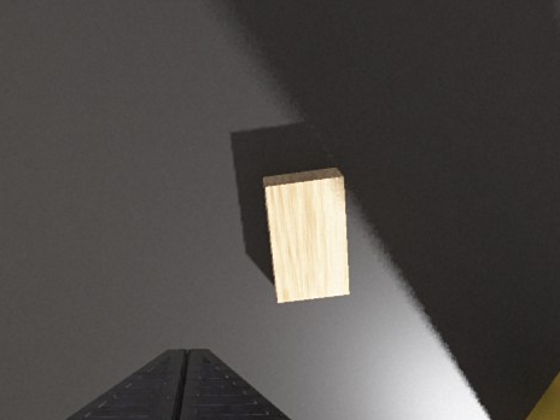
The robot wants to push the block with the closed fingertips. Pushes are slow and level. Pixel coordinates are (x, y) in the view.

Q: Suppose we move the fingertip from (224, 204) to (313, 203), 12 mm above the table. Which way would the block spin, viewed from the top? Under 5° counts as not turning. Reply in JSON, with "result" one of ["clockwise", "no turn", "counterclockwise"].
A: {"result": "clockwise"}
